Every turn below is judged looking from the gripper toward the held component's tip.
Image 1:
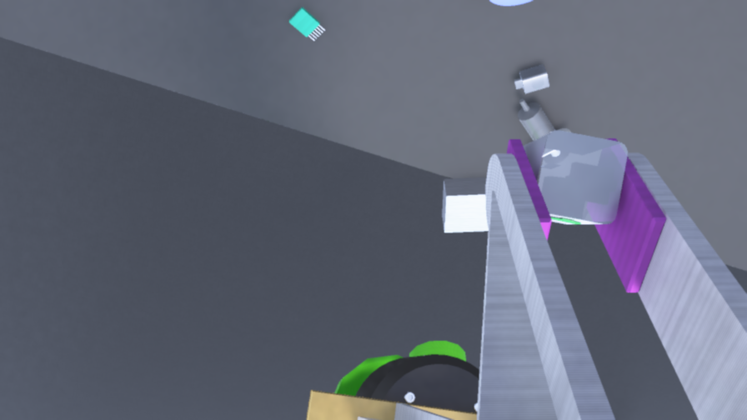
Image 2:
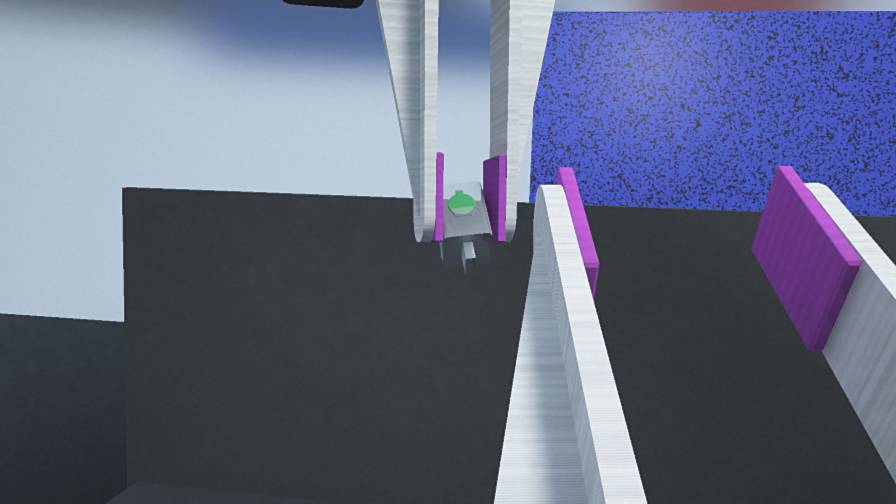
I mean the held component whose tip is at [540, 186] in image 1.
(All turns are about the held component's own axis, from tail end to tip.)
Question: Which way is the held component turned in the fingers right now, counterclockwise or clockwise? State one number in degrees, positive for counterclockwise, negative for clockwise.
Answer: -11.3

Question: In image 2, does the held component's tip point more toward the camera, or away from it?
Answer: Toward
